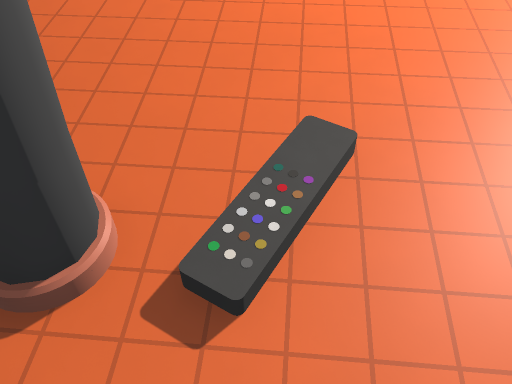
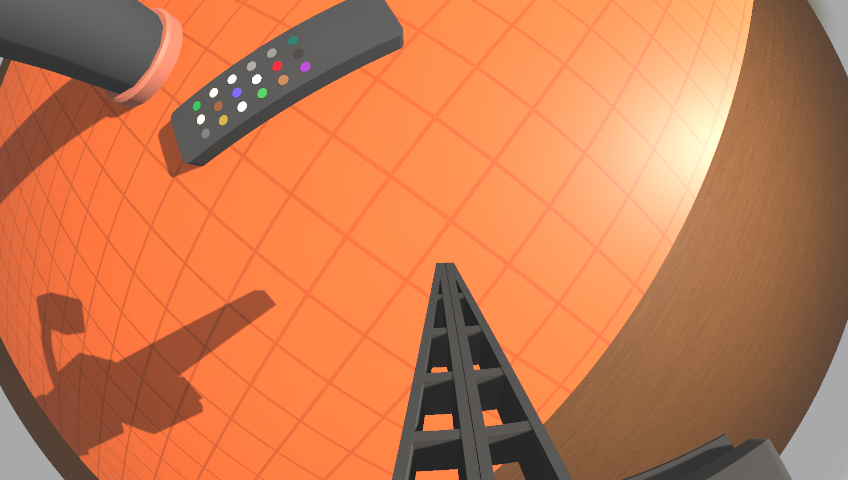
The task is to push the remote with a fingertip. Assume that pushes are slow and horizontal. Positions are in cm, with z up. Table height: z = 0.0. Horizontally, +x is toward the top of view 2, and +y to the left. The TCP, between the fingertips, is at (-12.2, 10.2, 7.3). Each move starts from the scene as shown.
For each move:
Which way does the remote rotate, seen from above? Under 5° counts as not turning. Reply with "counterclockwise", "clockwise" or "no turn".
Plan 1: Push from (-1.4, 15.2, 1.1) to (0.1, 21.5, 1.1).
counterclockwise
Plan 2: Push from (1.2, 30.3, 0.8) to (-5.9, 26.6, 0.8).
counterclockwise
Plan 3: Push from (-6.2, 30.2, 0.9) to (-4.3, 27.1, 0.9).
no turn
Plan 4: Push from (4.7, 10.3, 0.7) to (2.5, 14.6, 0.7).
no turn
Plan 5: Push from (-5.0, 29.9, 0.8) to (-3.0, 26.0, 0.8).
no turn
